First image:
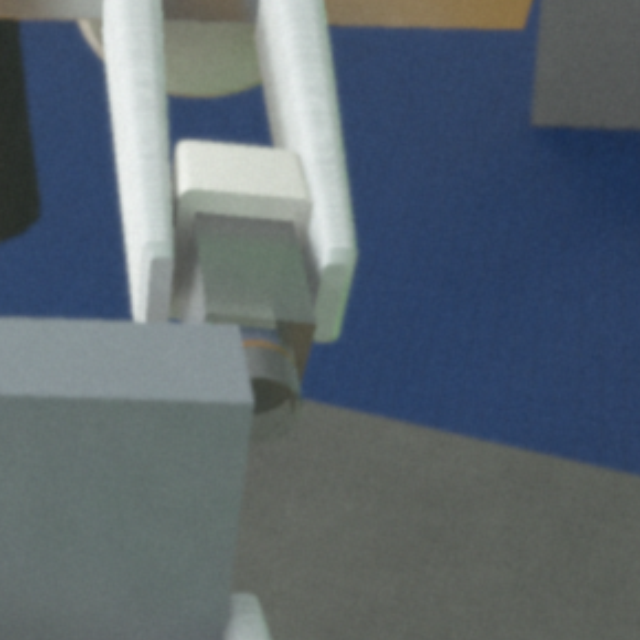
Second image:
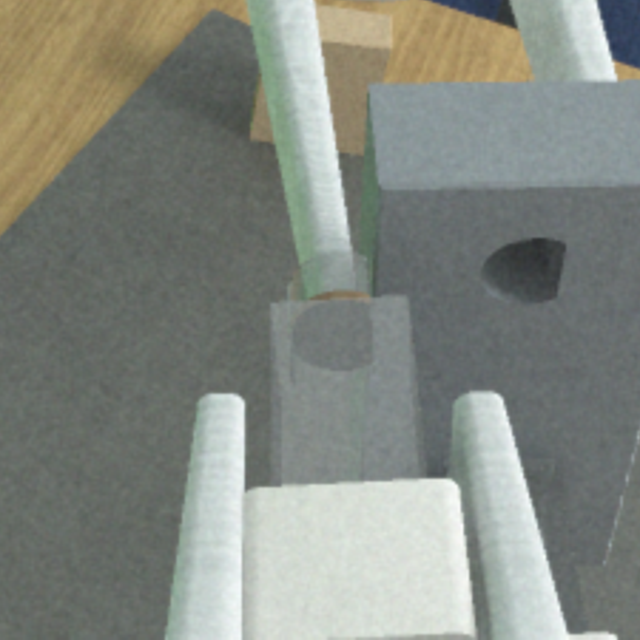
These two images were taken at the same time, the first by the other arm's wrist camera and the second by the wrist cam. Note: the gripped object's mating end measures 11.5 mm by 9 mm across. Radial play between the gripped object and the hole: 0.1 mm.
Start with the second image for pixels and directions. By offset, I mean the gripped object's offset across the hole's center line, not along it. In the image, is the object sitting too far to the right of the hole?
No
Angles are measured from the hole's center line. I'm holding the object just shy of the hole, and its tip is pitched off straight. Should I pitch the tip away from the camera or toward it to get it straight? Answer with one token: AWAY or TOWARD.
TOWARD
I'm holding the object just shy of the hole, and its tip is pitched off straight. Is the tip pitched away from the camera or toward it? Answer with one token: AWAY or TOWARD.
AWAY
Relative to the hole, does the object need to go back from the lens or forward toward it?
Back from the lens, 4 mm.
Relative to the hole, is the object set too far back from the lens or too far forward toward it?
Too far forward toward the lens, 4 mm.
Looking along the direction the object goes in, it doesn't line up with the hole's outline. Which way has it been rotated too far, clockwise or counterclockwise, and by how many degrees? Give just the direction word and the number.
counterclockwise 4
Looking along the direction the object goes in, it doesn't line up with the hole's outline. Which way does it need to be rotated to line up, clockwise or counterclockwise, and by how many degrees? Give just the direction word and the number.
clockwise 4
